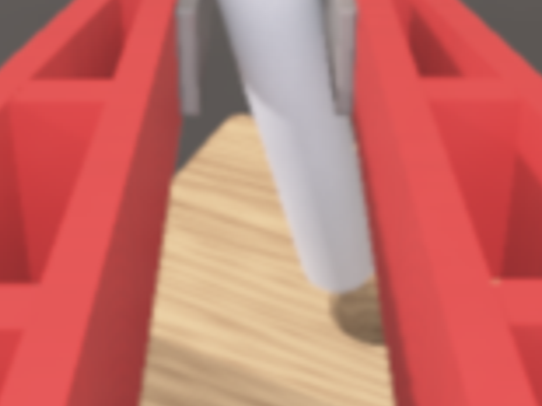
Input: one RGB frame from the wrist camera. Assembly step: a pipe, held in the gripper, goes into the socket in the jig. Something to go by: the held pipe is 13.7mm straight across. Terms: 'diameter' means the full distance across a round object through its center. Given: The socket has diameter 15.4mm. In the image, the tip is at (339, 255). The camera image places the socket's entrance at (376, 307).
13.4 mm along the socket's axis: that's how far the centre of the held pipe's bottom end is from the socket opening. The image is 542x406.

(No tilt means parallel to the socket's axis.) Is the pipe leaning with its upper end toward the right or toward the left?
Its upper end is leaning toward the left.
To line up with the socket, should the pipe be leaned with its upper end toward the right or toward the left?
Its upper end should be leaned toward the right.
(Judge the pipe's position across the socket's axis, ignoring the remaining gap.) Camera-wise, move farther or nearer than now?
Farther
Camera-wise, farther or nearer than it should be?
Nearer
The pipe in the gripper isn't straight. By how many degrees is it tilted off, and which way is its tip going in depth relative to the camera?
18°, tip away from the camera
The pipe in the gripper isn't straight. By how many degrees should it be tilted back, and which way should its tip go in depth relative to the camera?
18°, tip toward the camera
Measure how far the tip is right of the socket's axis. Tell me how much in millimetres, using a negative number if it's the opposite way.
-7.1
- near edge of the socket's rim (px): (375, 340)
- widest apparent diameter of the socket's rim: 85 px
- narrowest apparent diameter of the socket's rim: 63 px
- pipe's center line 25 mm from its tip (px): (316, 168)
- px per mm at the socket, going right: 5.5
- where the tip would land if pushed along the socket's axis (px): (337, 314)
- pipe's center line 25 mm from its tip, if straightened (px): (343, 135)
